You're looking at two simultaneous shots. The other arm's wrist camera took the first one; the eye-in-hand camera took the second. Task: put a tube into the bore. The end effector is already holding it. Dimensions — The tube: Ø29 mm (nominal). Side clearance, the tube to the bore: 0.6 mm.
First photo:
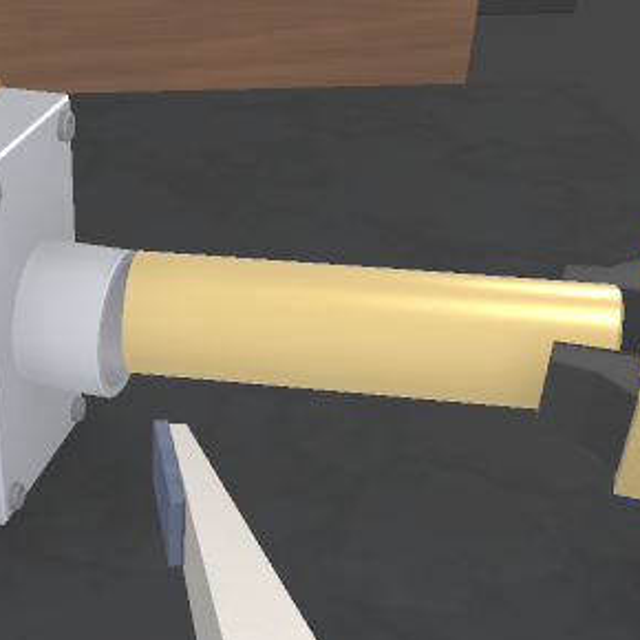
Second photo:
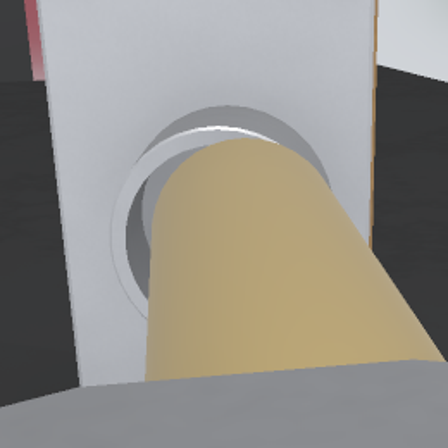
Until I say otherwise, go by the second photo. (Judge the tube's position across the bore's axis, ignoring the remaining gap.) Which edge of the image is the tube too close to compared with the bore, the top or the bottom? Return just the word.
top

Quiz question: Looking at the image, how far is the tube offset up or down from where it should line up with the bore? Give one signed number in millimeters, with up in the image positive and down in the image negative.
+1.9 mm

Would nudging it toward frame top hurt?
Yes

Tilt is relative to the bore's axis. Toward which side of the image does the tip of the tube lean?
Left

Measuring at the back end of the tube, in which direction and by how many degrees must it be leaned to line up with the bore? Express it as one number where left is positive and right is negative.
+7°

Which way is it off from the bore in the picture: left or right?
Right
